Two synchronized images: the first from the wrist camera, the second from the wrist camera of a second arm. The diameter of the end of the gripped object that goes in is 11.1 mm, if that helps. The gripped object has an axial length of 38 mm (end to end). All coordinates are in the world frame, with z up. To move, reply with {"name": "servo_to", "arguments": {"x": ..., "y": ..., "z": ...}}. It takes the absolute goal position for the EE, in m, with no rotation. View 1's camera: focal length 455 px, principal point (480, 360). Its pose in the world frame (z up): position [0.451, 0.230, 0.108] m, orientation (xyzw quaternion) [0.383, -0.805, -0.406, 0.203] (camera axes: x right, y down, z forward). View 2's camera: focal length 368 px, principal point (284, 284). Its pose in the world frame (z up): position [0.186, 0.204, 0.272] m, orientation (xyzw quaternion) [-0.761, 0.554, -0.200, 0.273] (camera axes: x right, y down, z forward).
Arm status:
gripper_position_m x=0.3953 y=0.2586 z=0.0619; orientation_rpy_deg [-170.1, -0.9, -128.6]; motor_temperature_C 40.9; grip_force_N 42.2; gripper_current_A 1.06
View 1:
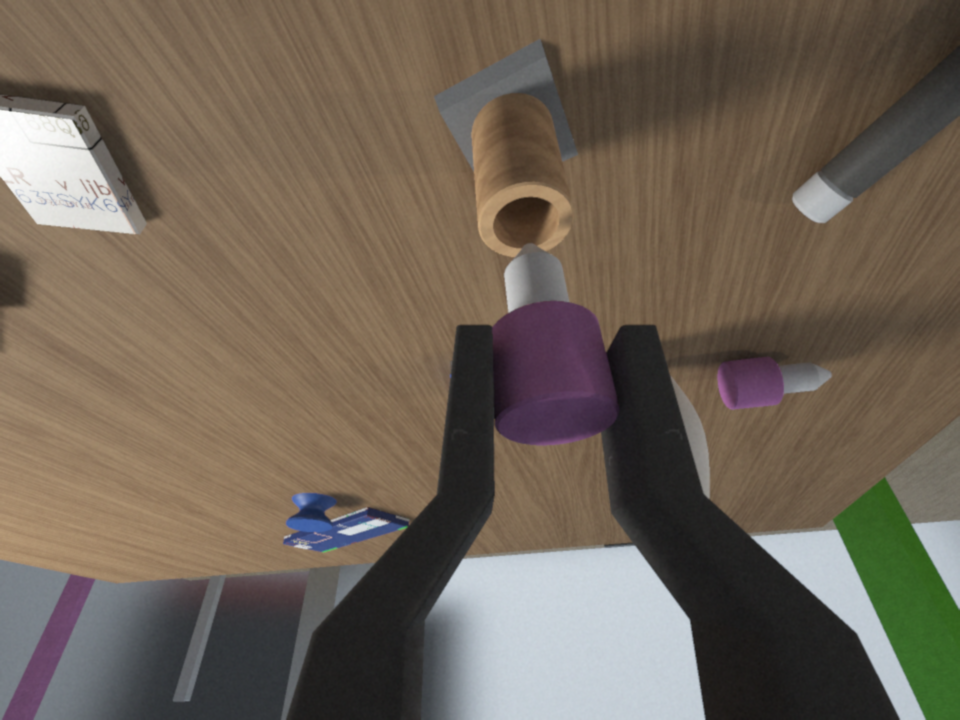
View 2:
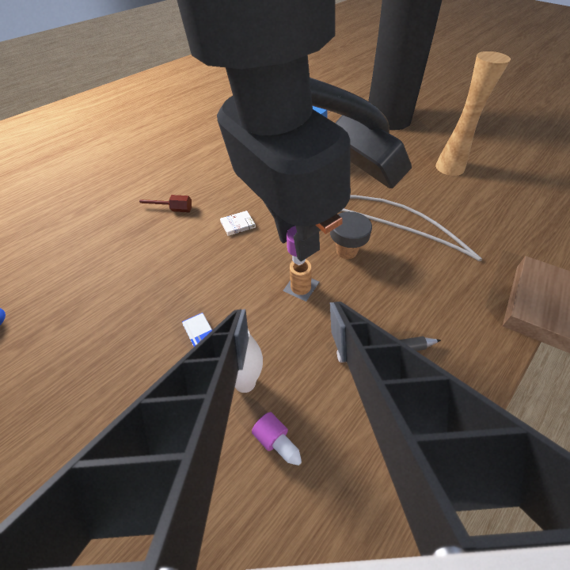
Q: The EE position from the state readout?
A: x=0.3953 y=0.2586 z=0.0619
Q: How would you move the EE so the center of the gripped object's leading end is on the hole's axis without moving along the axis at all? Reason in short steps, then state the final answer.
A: Now at x=0.3953 y=0.2586 z=0.0619
Move by x=0.0016 y=-0.0009 z=0.0001
x: 0.3953 + 0.0016 = 0.3969
y: 0.2586 - 0.0009 = 0.2577
z: 0.0619 + 0.0001 = 0.0620
Answer: {"name": "servo_to", "arguments": {"x": 0.3969, "y": 0.2577, "z": 0.0620}}
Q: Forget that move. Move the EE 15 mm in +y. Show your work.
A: Now at x=0.3953 y=0.2586 z=0.0619
Move by x=0.0000 y=0.0150 z=0.0000
x: 0.3953 + 0.0000 = 0.3953
y: 0.2586 + 0.0150 = 0.2736
z: 0.0619 + 0.0000 = 0.0619
Answer: {"name": "servo_to", "arguments": {"x": 0.3953, "y": 0.2736, "z": 0.0619}}
